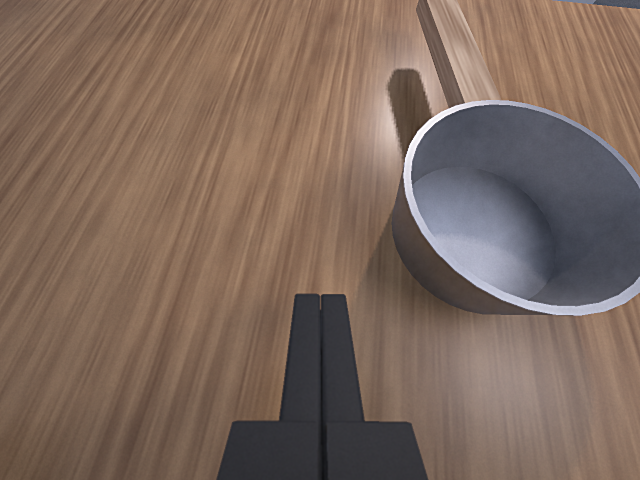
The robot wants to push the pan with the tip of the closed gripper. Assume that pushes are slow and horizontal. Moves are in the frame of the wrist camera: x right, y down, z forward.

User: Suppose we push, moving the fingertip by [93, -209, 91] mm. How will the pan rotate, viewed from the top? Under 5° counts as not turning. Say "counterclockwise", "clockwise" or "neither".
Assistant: clockwise
